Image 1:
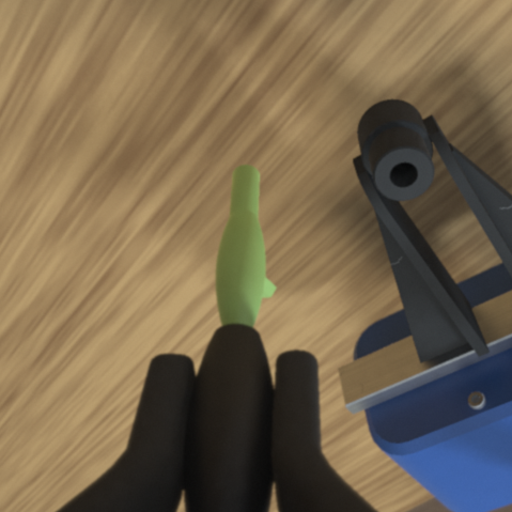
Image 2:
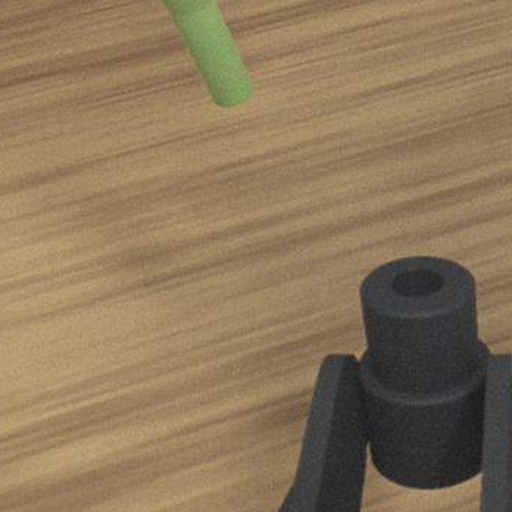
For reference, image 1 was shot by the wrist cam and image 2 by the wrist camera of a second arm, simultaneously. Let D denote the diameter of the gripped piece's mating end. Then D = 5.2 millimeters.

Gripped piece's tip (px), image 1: x=246, y=174
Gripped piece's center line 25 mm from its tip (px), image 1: x=240, y=278
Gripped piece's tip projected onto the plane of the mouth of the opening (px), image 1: x=250, y=146
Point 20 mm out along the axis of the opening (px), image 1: x=418, y=223
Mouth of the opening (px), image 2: x=417, y=283
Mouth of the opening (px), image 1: x=403, y=174
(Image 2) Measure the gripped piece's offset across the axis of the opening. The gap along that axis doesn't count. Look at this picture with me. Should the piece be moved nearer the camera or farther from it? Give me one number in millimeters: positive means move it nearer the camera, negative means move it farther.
+28 mm
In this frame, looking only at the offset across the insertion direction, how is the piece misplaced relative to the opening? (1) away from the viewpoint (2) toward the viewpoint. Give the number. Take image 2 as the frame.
1
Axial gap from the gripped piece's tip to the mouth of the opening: 13 mm
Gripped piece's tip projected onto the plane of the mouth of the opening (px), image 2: x=253, y=191
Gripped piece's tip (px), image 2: x=233, y=94
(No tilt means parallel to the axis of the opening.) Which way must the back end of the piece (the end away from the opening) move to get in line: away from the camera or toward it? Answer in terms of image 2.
Away from the camera
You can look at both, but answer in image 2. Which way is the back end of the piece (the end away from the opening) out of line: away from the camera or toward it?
Toward it
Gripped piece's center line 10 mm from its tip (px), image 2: x=197, y=18
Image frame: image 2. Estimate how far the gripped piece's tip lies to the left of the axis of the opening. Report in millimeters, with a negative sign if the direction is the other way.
17
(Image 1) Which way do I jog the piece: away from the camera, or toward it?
away
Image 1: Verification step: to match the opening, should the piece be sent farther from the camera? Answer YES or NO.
YES
